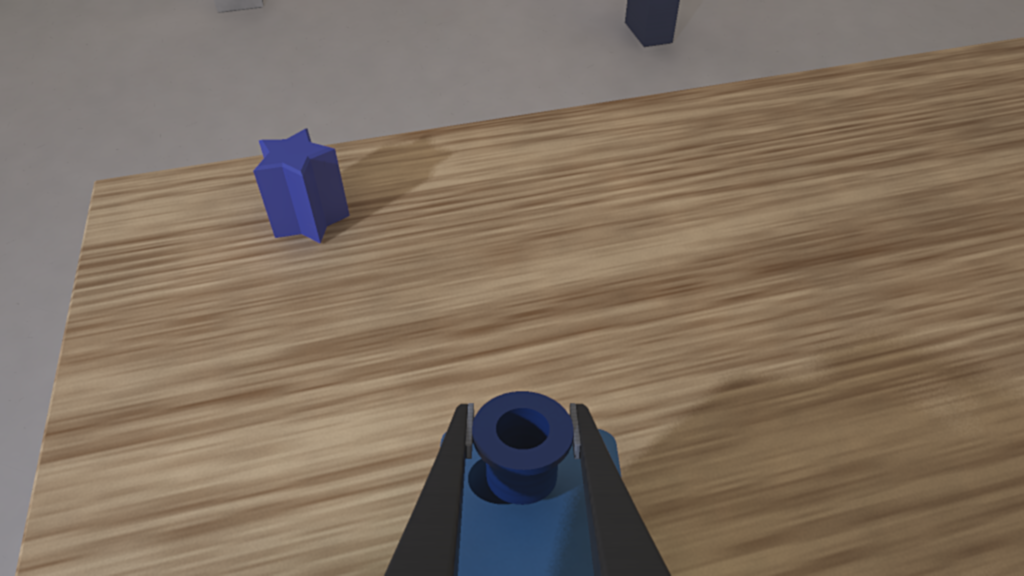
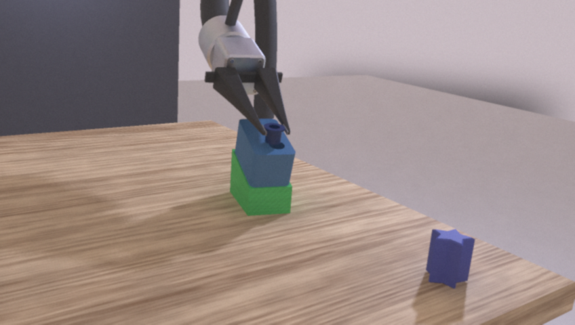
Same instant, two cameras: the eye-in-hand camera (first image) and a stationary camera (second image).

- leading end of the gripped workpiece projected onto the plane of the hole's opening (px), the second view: [272, 144]
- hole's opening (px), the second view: [276, 145]
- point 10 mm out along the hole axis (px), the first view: [503, 446]
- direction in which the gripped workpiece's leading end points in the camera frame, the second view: [-0.11, 0.91, 0.40]
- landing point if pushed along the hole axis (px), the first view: [521, 484]
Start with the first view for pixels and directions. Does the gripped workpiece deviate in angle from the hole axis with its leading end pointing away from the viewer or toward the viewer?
away
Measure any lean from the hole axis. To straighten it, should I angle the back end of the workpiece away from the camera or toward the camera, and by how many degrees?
Away from the camera, 9 degrees
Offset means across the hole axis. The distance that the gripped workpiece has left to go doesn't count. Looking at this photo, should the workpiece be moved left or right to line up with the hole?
It should be moved left.
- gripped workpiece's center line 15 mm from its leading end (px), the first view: [522, 432]
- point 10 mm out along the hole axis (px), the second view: [278, 136]
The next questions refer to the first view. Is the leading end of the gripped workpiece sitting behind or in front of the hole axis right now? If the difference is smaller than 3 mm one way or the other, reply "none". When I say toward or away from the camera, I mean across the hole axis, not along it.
none
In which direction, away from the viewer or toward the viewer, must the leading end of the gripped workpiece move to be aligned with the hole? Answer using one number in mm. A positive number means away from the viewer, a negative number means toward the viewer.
2
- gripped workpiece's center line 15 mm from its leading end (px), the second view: [274, 128]
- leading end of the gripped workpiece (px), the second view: [272, 141]
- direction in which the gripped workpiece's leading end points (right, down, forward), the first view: [0.00, 0.77, 0.64]
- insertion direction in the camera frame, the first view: [0.00, 0.86, 0.51]
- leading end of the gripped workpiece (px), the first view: [521, 474]
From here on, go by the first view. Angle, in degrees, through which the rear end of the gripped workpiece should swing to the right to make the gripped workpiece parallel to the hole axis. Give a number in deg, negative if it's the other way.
0
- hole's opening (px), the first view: [503, 477]
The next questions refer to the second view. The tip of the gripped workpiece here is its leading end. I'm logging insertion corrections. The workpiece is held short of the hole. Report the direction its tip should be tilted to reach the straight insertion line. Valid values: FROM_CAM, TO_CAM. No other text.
FROM_CAM
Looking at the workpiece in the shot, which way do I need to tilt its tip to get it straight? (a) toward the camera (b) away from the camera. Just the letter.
b
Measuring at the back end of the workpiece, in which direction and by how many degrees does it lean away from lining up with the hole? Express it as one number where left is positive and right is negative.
+3°
